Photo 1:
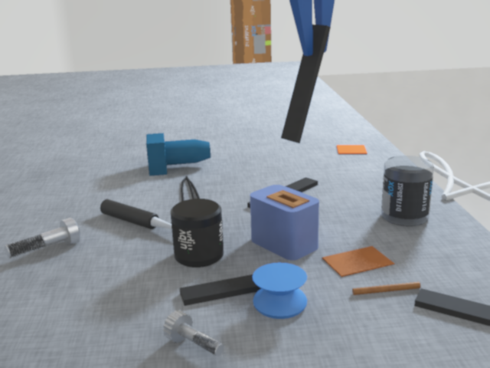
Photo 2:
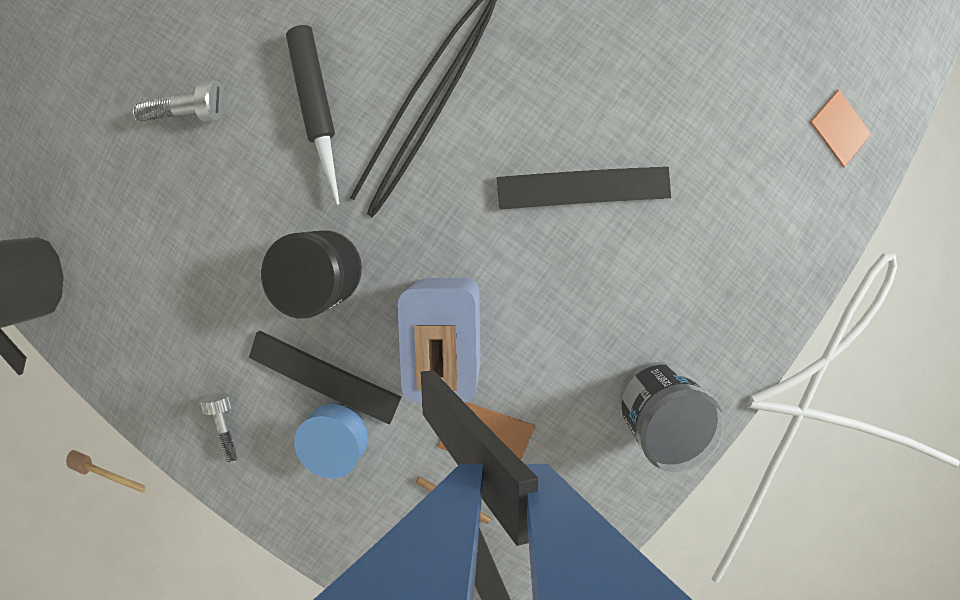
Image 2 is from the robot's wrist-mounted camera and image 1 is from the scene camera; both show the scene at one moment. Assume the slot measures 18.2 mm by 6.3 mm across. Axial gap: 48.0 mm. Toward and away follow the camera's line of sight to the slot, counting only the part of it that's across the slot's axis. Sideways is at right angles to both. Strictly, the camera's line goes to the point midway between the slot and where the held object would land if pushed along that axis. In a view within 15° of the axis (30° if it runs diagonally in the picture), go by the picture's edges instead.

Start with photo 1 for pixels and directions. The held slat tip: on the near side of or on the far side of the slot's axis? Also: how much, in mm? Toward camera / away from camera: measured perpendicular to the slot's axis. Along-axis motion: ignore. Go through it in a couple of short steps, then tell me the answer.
Photo 1: tip at (290, 140), slot at (287, 198)
Photo 2: tip at (427, 392), slot at (435, 358)
Let g be the gap along the axis, d the offset away from photo 1's camera, and s the offset to the right in photo 1
s ≈ 2.0 mm
In photo 1 it looks 44.9 mm out along the axis: 0.92 g + 0.4 d = 44.9
In photo 2 it looks 12.5 mm out along the axis: 0.29 g - 0.91 d + 0.31 s = 12.5
Solving: g = 47.9 mm, d = 2.2 mm
So: far side, 2.2 mm
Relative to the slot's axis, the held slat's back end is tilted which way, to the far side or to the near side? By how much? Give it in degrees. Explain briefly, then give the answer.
If it were straight, the held slat would be seen about 73° from end-on
It's seen about 88° from end-on
Its back end leans 88 - 73 = 15° to the far side, so its tip points to the near side
So: far side, 15 degrees
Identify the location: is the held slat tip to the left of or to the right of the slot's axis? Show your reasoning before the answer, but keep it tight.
Tip at (290, 140), slot at (287, 198)
Gap along the axis ≈ 48.0 mm
Pushed straight in, it lands at (290, 197)
Its miss has a component of 2.5 px right
Scale that way ≈ 1.23 px/mm
Offset = 2.5 / 1.23 = 2.0 mm
So: right
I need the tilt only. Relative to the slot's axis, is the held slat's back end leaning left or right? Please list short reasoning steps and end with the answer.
Tip at (290, 140)
50 mm back along its center line: (306, 78)
If it were straight, that would be at (290, 77)
The difference has a component of 17.0 px right
At about 1.31 px/mm, that's 17.0 / 1.31 = 13.0 mm
Its back end leans asin(13.0 / 50) = 15° that way, so its tip points left
So: right
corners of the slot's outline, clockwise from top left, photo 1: (277, 196), (282, 193), (298, 200), (293, 202)
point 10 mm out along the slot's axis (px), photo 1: (287, 186)
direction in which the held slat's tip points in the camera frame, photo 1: [-0.25, 0.96, 0.12]
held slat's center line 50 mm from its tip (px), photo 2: (469, 444)
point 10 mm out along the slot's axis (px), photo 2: (433, 364)
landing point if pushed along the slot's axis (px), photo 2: (442, 359)
